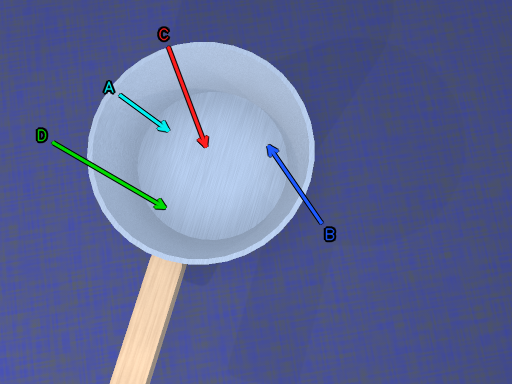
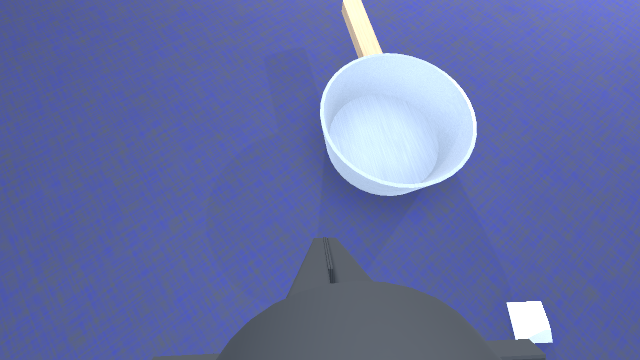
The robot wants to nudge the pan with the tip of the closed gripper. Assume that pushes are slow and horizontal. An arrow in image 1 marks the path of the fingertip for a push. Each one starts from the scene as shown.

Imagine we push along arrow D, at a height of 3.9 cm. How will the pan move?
It slides, and turns counterclockwise by about 25° (seen from above).

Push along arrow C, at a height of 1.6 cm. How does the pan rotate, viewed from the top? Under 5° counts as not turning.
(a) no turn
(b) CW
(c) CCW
a

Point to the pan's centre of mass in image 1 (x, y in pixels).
(207, 166)
